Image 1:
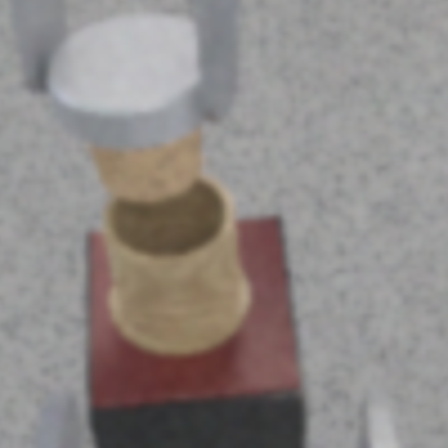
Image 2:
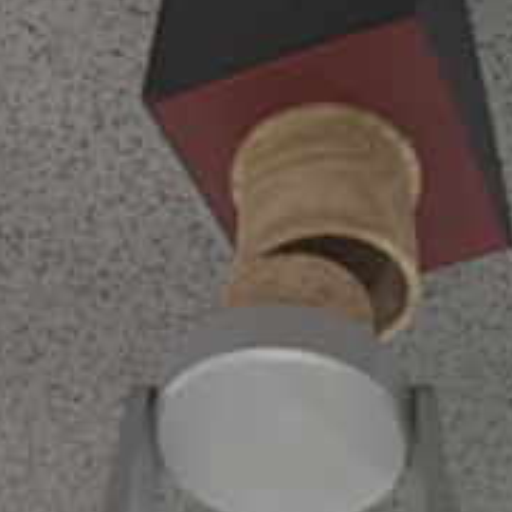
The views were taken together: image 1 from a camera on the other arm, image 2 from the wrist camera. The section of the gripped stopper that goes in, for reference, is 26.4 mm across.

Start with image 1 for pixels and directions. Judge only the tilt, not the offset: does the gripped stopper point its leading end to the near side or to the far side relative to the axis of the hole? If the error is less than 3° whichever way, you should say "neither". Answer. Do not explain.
Near side

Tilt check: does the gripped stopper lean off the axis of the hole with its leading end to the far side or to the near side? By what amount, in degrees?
6° to the near side

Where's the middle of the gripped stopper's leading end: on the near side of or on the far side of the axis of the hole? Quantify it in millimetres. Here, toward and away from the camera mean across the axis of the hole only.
6.5 mm to the far side

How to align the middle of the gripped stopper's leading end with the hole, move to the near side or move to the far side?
Near side

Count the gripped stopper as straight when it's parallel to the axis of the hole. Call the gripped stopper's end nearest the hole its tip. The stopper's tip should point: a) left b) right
a

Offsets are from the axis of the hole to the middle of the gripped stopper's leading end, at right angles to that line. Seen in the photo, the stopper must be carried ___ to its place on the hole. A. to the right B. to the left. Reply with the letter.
A

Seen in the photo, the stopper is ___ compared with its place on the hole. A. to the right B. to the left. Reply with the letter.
B
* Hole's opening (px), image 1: (168, 214)
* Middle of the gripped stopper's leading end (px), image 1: (150, 167)
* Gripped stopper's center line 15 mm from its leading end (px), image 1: (141, 113)
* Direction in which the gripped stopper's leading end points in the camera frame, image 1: [0.07, 0.66, 0.75]
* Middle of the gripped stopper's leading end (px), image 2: (296, 313)
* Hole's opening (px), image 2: (327, 294)
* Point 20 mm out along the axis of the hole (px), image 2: (328, 386)
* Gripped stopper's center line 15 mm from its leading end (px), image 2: (288, 380)
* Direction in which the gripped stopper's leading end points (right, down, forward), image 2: [0.06, -0.71, 0.70]
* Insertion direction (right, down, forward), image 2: [-0.01, -0.77, 0.64]
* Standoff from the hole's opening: 9.0 mm
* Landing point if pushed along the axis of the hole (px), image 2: (296, 274)
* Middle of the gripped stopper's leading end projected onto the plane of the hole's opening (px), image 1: (154, 196)
